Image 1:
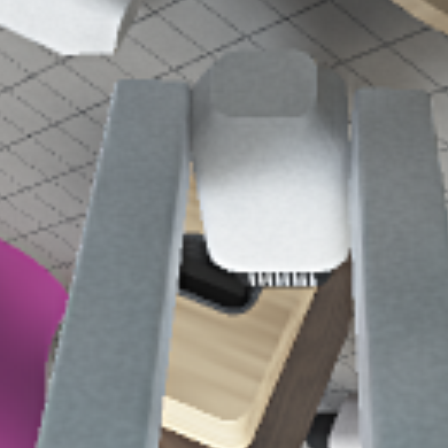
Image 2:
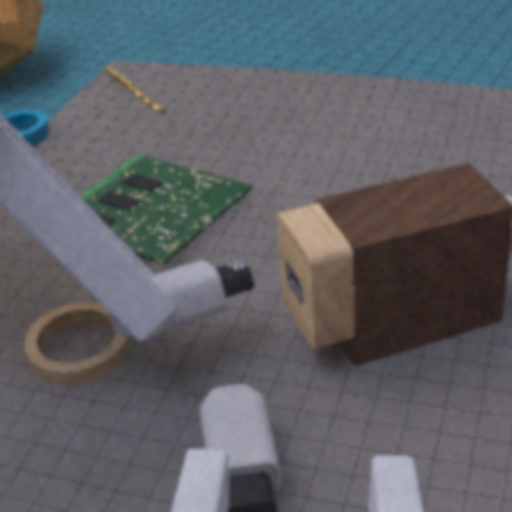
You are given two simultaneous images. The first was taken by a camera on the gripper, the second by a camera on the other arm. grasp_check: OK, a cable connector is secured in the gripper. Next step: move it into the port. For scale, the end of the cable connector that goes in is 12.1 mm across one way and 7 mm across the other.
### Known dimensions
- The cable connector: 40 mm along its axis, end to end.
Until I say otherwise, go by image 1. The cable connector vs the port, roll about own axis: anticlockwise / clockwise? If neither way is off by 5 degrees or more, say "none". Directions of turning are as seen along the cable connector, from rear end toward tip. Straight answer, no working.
Anticlockwise

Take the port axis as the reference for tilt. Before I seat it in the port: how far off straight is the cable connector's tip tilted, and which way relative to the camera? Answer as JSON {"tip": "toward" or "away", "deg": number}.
{"tip": "toward", "deg": 3}

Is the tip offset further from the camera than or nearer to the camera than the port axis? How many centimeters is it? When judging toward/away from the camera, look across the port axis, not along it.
Nearer, 0.38 cm

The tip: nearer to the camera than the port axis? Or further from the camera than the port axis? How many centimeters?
Nearer, 0.38 cm

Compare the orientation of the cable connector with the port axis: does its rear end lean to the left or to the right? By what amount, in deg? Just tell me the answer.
Left, 3 degrees

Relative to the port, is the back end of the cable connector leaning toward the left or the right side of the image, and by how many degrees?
Toward the left side, 3 degrees
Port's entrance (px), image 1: [211, 273]
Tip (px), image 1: [284, 261]
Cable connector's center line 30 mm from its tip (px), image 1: [269, 131]
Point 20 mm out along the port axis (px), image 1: [205, 201]
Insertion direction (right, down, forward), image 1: [0.02, 0.64, 0.77]
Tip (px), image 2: [246, 274]
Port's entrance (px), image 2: [294, 282]
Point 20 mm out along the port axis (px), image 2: [224, 301]
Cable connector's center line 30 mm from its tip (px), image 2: [145, 308]
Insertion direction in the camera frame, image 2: [0.93, -0.26, 0.25]
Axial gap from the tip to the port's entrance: 1.04 cm
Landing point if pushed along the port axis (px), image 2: [281, 264]
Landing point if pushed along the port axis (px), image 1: [284, 296]

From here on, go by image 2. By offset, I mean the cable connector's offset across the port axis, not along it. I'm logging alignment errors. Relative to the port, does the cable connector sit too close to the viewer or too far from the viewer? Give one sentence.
It sits too far from the viewer.

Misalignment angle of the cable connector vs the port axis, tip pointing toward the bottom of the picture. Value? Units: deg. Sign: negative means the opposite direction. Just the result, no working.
-3

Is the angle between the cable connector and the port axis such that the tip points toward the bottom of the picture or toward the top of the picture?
Up
